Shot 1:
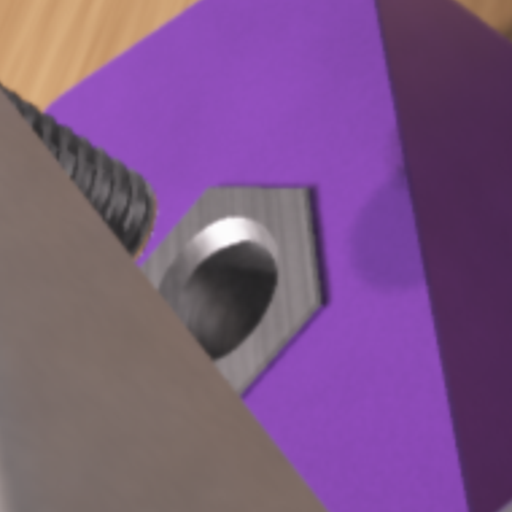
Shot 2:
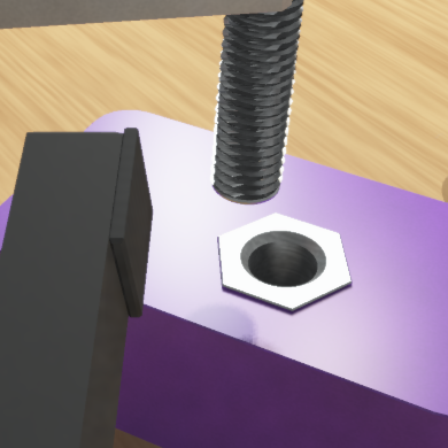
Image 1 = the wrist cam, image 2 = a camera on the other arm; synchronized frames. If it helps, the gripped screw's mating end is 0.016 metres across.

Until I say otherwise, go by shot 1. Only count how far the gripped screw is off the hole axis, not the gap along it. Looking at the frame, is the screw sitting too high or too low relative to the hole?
Too low
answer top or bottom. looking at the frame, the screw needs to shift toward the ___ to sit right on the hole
top
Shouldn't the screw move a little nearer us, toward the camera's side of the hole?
No
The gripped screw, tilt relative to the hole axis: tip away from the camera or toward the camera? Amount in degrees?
toward, 2 degrees
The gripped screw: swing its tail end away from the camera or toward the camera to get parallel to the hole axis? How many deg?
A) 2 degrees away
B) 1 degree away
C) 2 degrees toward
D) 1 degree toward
C
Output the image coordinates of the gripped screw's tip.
(111, 236)
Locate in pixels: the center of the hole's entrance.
(212, 291)
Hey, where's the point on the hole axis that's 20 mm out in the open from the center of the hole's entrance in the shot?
(93, 213)
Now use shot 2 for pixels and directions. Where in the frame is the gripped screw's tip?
(245, 185)
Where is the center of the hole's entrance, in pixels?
(283, 257)
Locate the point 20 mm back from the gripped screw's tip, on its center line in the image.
(253, 108)
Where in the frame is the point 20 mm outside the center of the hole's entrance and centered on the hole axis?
(289, 191)
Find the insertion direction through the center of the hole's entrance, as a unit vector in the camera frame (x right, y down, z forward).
[-0.05, 0.80, 0.60]
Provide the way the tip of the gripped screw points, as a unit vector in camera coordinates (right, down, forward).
[-0.09, 0.80, 0.59]
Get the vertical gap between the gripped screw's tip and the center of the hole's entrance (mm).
23 mm
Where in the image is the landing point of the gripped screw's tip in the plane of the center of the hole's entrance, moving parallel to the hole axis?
(241, 261)
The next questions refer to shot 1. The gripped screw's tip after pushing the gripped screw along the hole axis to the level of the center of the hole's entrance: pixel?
(254, 329)
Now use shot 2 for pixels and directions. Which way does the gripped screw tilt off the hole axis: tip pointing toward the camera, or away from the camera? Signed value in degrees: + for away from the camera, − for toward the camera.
-1
